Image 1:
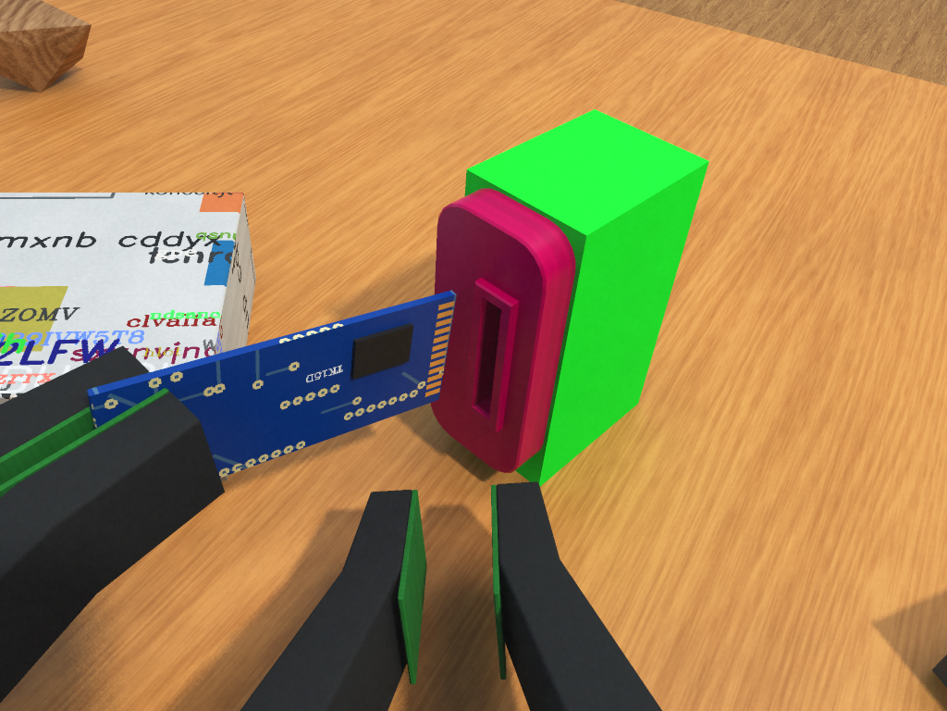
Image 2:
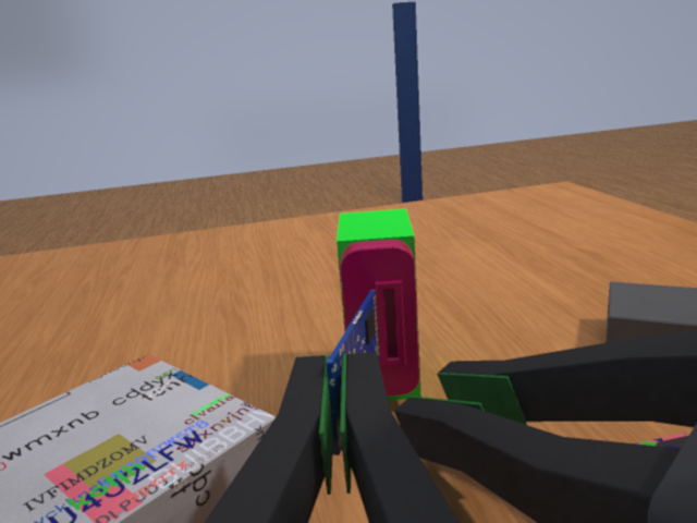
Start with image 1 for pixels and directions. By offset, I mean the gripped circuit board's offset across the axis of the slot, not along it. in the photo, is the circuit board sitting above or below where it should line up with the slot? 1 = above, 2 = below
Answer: 1
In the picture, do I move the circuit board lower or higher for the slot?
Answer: Move it lower in the picture.
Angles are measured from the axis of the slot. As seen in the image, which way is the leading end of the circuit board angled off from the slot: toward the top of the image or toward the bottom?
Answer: bottom
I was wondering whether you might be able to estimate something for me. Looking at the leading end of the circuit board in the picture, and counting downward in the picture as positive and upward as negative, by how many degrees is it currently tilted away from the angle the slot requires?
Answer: +13°
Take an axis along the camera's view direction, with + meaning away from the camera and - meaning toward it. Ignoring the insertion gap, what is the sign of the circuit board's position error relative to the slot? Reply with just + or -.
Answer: +
